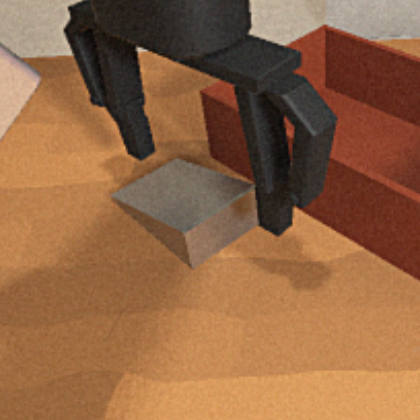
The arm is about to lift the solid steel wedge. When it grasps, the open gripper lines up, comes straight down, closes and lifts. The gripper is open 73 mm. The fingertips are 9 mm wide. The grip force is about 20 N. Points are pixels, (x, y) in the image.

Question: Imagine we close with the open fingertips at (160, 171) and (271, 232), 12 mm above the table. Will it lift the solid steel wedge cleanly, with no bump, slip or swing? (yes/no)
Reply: no
